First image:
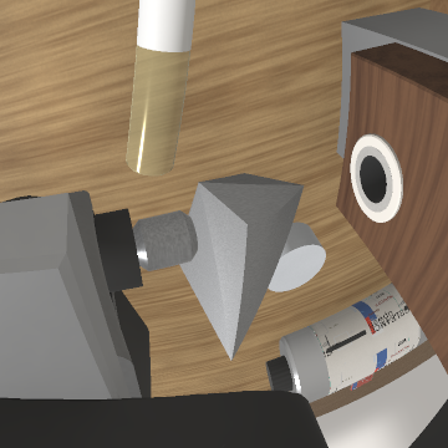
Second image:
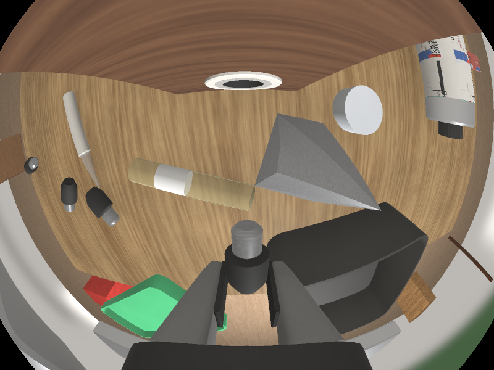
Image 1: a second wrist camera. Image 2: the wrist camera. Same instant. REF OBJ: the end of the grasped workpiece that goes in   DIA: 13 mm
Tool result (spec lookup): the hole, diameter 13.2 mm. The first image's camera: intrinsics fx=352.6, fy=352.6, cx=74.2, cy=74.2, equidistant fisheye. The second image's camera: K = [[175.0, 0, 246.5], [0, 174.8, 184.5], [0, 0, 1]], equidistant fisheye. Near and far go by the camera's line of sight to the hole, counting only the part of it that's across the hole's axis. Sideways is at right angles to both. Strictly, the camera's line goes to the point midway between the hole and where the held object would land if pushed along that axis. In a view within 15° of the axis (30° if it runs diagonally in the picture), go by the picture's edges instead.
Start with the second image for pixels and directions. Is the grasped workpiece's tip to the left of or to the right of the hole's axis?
right
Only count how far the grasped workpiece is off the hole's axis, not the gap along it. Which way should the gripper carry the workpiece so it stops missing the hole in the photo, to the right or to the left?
It should carry it to the left.
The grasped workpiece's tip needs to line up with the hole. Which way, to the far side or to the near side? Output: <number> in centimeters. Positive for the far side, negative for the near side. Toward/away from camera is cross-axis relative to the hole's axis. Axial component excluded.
0.03
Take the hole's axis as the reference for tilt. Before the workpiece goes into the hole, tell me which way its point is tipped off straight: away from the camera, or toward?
Away
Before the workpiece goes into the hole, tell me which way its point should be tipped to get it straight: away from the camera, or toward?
Toward
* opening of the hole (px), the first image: (372, 179)
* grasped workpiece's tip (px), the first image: (192, 233)
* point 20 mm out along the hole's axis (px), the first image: (312, 200)
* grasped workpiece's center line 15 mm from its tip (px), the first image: (131, 248)
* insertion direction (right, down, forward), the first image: [0.97, -0.18, -0.16]
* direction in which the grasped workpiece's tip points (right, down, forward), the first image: [0.98, -0.20, -0.06]
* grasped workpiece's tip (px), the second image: (246, 225)
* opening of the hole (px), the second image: (243, 84)
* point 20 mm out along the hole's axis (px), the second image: (243, 143)
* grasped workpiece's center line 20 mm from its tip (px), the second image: (246, 262)
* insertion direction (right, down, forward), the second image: [-0.01, -0.93, -0.37]
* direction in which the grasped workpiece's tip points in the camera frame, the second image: [0.00, -0.96, -0.27]
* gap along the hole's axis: 5.18 cm
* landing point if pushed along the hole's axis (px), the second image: (245, 84)
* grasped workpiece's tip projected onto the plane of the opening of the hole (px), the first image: (372, 182)
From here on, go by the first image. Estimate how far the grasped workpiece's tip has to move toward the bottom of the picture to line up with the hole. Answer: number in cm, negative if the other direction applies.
-0.08
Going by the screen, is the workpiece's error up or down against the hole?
The error is down on the screen.
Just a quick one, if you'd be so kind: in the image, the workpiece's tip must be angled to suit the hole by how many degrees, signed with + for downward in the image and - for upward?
+4°
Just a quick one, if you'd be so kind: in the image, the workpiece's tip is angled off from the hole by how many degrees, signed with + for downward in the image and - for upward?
-4°
